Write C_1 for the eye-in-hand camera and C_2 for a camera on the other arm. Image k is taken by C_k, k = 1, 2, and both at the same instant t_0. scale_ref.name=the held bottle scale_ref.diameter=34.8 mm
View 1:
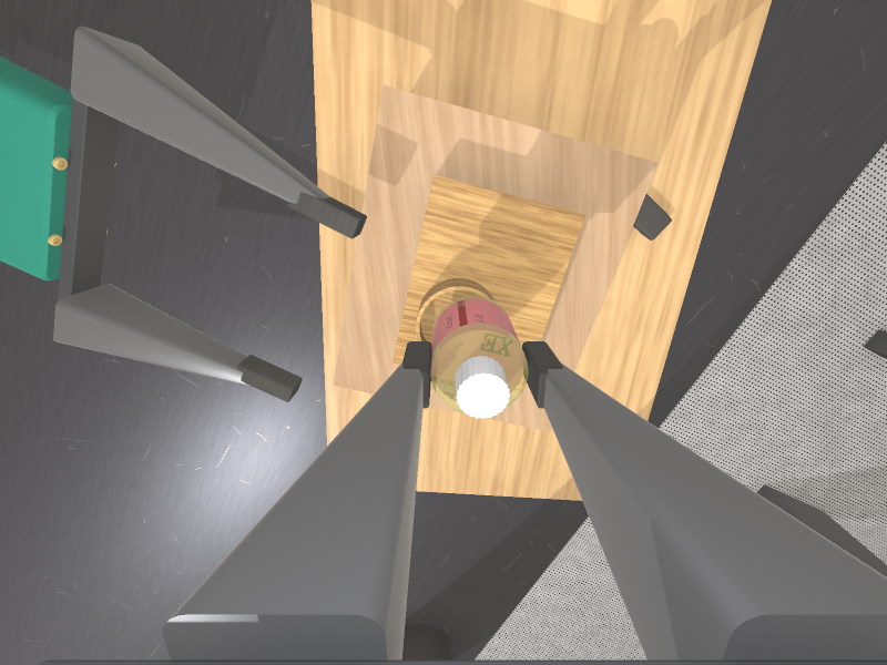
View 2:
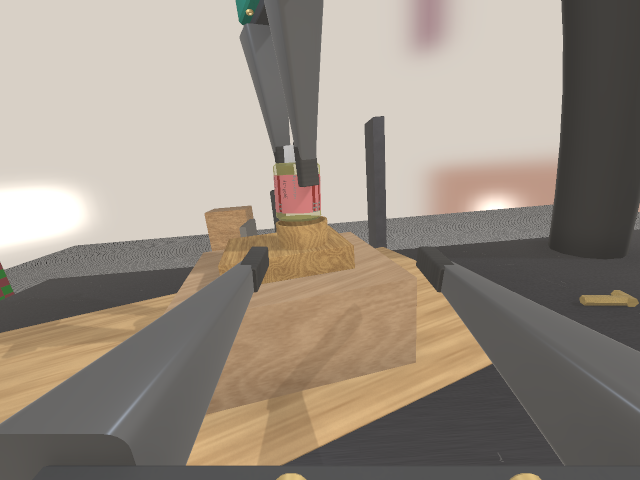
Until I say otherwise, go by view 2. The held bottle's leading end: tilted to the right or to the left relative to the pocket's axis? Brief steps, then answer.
Leading end at (299, 218)
30 mm back along its center line: (297, 178)
If it were straight, that would be at (294, 178)
The difference has a component of 2.4 px to the right
At about 1.34 px/mm, that's 2.4 / 1.34 = 1.8 mm
Its tail end leans asin(1.8 / 30) = 3° that way, so its leading end points to the left
Answer: left
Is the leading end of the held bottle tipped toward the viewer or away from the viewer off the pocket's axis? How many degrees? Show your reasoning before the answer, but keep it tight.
If it were straight, the held bottle would be seen about 79° from end-on
It's seen about 80° from end-on
Its tail end leans 80 - 79 = 1° away from the viewer, so its leading end points toward the viewer
Answer: toward, 1°
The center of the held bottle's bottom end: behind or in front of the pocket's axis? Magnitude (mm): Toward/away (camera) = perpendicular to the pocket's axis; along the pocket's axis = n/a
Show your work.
View 2: leading end at (299, 218), pocket at (301, 220)
View 1: leading end at (472, 330), pocket at (459, 328)
Let g be the gap along the axis, d the offset away from view 2's camera, and s the offset to the right in view 2
s ≈ -1.7 mm
In view 2 it looks 2.2 mm out along the axis: 0.98 g + 0.2 d = 2.2
In view 1 it looks 5.6 mm across the axis (right is positive): 0.88 d - 0.47 s = 5.6
Solving: g = 1.1 mm, d = 5.5 mm
Answer: behind, 5.5 mm
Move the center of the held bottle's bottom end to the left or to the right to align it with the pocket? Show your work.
Leading end at (299, 218), pocket at (301, 220)
Gap along the axis ≈ 1.1 mm
Pushed straight in, it lands at (299, 219)
Its miss has a component of 2.1 px to the left
Scale that way ≈ 1.3 px/mm
Offset = 2.1 / 1.3 = 1.6 mm
Answer: right
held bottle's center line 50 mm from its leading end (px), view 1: (482, 391)
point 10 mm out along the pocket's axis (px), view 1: (460, 336)
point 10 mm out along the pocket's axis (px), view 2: (300, 207)
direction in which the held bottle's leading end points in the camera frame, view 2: [0.03, 0.97, 0.25]
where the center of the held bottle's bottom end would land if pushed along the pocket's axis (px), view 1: (471, 329)
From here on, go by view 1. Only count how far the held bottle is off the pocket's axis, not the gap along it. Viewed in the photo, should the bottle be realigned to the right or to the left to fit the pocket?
Left
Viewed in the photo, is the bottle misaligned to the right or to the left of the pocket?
Right
